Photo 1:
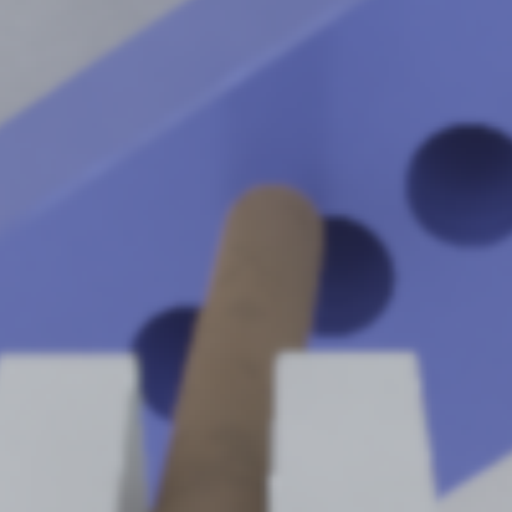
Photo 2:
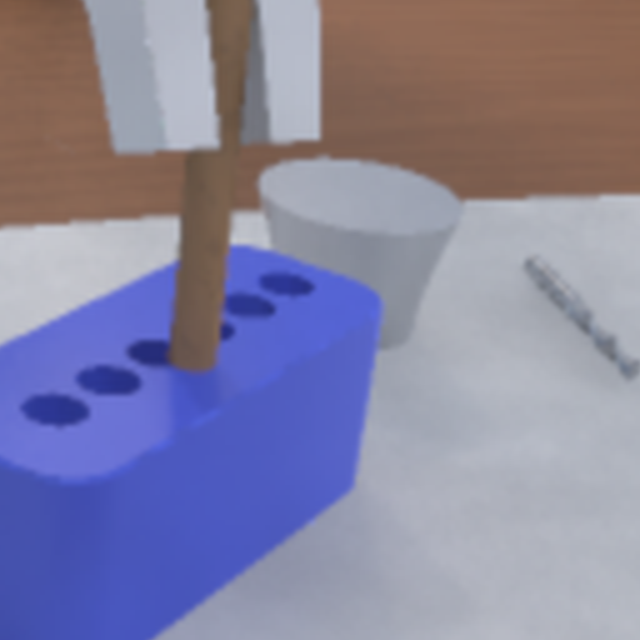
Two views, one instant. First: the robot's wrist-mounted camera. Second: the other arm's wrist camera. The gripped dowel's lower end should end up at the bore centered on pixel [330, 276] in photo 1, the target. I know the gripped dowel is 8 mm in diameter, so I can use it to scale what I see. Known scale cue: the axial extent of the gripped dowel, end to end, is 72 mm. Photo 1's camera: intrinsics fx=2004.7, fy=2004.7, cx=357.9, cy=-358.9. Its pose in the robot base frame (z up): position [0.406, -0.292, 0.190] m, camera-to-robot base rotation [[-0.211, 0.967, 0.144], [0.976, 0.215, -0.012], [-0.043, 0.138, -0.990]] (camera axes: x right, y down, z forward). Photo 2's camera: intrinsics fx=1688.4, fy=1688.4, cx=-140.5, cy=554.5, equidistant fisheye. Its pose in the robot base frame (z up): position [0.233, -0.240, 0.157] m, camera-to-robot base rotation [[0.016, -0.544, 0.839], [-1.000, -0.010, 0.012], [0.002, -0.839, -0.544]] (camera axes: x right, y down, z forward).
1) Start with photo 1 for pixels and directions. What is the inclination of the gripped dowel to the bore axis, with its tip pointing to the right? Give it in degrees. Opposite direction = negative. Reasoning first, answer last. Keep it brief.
Tip at [273, 231]
30 mm back along its center line: [234, 428]
If it were straight, that would be at [234, 428]
The difference has a component of 0.0 px to the left
At about 15.3 px/mm, that's 0.0 / 15.3 = 0.0 mm
Its rear end leans asin(0.0 / 30) = 0° that way
=> 0
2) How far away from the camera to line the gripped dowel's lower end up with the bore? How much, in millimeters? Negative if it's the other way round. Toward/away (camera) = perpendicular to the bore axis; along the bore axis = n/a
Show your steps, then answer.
Photo 1: tip at [273, 231], bore at [330, 276]
Photo 2: tip at [192, 361], bore at [158, 353]
Let g be the gap along the axis, d the offset away from photo 1's camera, and s the offset to the right in photo 1
s ≈ -5.0 mm
In photo 1 it looks -2.9 mm out along the axis: 0.43 g + 0.9 d + 0.03 s = -2.9
In photo 2 it looks -0.6 mm out along the axis: 0.9 g + 0.42 d - 0.1 s = -0.6
Solving: g = 0.3 mm, d = -3.2 mm
=> 3.2
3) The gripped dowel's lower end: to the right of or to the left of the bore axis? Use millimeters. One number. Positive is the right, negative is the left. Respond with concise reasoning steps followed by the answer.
Tip at [273, 231], bore at [330, 276]
Gap along the axis ≈ 0.2 mm
Pushed straight in, it lands at [273, 230]
Its miss has a component of 62.8 px to the left
Scale that way ≈ 12.45 px/mm
Offset = 62.8 / 12.45 = 5.0 mm
=> -5.0
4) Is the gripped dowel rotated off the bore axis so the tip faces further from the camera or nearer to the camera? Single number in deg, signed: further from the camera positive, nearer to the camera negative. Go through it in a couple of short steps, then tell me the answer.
If it were straight, the gripped dowel would be seen about 25° from end-on
It's seen about 25° from end-on
Its rear end leans 25 - 25 = 0°
=> 0
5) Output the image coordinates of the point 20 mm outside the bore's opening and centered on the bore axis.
[314, 404]
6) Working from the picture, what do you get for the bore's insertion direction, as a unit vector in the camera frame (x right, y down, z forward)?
[0.04, -0.14, 0.99]
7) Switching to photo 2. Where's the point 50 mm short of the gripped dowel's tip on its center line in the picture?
[220, 64]
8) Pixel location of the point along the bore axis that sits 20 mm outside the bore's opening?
[168, 240]
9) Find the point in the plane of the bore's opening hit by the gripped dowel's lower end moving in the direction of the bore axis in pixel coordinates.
[192, 362]
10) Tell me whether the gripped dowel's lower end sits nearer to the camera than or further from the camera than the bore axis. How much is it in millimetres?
Nearer, 1.7 mm
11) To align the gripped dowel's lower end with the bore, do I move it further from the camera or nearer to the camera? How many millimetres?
Further, 1.7 mm
